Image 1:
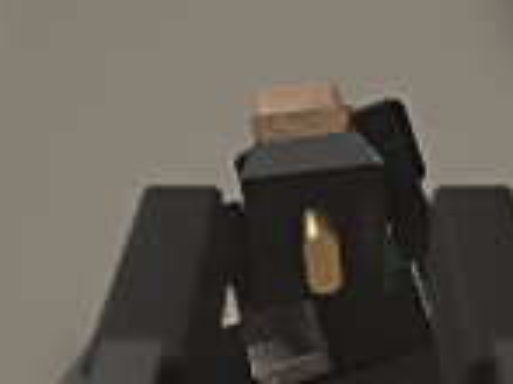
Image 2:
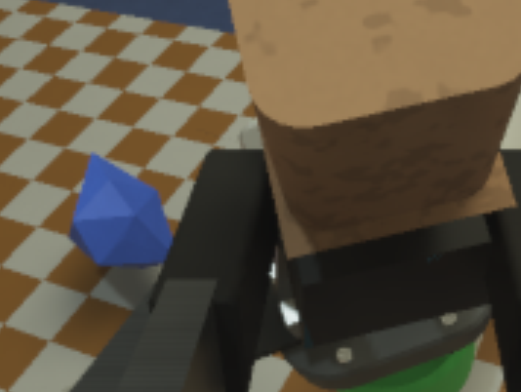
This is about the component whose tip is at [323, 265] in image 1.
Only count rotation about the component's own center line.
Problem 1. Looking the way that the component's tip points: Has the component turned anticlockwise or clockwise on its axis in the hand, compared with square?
anticlockwise

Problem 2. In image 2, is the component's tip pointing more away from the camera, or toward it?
away
